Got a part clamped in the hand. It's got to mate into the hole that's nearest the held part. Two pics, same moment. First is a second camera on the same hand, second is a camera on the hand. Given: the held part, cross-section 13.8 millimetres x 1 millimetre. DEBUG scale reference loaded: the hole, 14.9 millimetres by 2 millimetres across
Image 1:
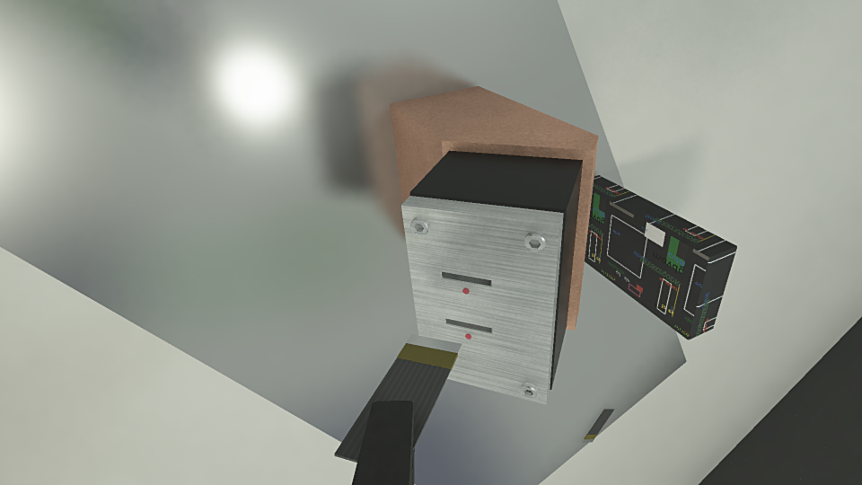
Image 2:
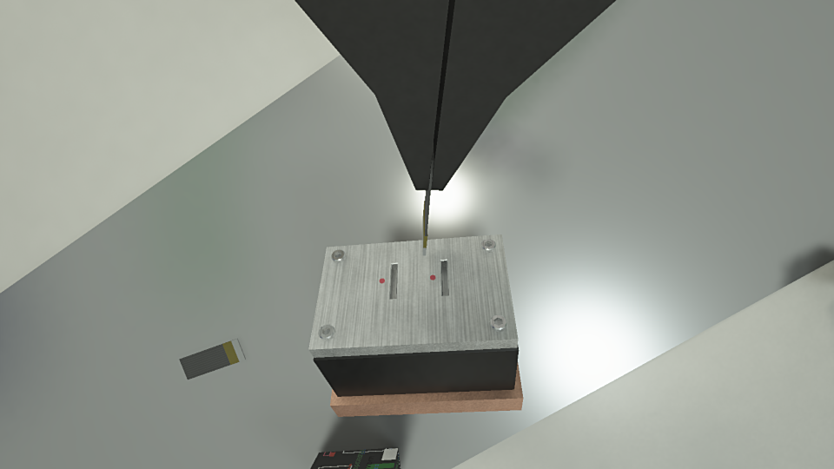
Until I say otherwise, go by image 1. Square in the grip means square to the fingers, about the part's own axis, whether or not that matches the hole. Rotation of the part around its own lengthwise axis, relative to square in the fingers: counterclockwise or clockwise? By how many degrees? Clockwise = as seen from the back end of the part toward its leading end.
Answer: 0.0 degrees

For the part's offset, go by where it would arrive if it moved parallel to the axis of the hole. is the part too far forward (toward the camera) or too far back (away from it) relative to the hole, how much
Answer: too far back, 5.0 mm

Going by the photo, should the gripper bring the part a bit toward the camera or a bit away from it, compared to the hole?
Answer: A bit toward the camera, 5.0 mm.

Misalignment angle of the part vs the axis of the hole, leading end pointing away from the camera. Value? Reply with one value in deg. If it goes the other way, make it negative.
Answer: +9.7
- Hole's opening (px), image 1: (465, 279)
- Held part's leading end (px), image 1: (436, 340)
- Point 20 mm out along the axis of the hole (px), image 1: (440, 325)
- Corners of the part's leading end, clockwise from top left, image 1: (411, 334), (462, 343), (462, 347), (411, 337)
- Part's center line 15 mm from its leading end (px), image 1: (415, 377)
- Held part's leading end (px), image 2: (424, 237)
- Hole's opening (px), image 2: (444, 277)
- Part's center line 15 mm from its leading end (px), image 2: (426, 206)
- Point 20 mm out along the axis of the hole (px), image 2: (439, 240)
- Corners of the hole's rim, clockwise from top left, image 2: (441, 260), (446, 260), (448, 294), (442, 295)
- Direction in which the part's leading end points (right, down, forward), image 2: [-0.04, 0.60, 0.80]
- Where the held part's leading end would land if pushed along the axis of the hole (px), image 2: (430, 275)
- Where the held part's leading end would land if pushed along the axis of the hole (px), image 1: (462, 292)
